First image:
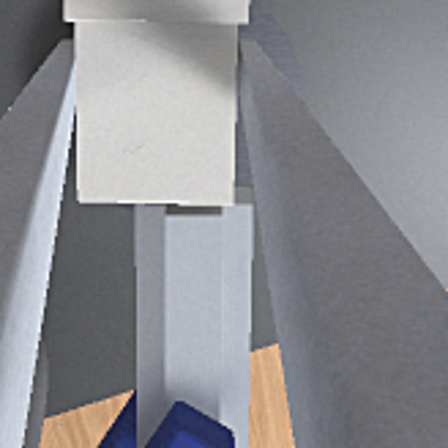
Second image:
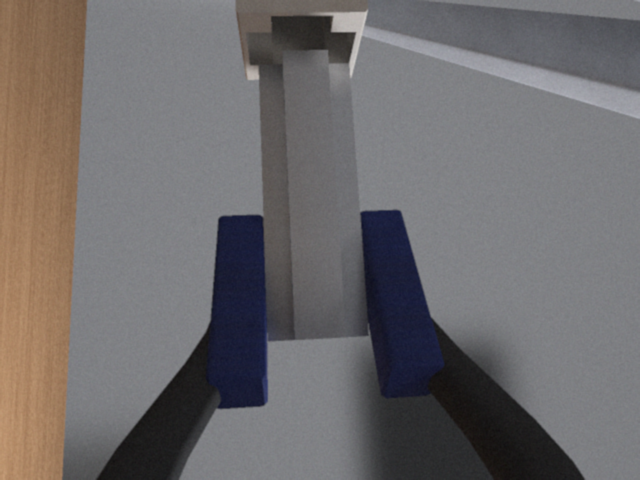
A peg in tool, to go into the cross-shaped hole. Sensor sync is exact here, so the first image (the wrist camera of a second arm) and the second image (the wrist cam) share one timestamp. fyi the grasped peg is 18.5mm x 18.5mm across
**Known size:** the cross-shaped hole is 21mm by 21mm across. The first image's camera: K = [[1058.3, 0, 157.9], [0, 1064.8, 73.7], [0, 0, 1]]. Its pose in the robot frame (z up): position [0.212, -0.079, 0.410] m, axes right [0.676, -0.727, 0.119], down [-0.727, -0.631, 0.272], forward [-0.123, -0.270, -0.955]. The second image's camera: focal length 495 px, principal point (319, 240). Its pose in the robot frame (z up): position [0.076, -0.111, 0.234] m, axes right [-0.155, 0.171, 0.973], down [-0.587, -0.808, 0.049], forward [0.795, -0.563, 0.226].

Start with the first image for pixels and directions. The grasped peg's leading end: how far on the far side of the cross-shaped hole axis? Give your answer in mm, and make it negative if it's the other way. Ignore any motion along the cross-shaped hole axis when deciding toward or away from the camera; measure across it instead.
-0.8
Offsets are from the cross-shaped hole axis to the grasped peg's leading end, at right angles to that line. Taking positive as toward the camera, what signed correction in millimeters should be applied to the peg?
-0.8 mm
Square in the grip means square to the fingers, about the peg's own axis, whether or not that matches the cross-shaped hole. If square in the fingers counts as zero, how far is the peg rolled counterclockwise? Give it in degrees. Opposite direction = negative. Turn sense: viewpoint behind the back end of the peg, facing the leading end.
0
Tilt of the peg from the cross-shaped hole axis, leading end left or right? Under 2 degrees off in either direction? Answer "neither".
neither
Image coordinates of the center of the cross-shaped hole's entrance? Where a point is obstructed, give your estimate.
(158, 179)
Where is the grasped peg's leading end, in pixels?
(194, 195)
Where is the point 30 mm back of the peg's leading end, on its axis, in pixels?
(193, 366)
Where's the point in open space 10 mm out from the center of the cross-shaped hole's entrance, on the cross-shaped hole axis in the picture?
(158, 238)
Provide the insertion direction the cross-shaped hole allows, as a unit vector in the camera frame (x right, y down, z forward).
[0.01, -0.98, -0.22]
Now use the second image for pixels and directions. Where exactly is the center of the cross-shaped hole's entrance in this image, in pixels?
(300, 49)
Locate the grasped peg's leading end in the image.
(303, 75)
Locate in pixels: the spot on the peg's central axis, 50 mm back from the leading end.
(315, 313)
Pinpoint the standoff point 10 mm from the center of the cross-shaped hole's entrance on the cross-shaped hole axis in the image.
(303, 95)
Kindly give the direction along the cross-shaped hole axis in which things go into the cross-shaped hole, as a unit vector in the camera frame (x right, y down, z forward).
[-0.05, -0.98, 0.20]
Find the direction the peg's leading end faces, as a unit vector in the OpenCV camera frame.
[-0.05, -0.98, 0.19]
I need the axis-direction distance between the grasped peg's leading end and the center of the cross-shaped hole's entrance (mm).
2.3 mm
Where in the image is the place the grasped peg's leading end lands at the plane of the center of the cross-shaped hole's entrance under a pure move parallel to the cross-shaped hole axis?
(302, 65)
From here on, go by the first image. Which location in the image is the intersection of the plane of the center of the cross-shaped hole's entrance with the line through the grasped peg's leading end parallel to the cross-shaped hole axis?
(194, 181)
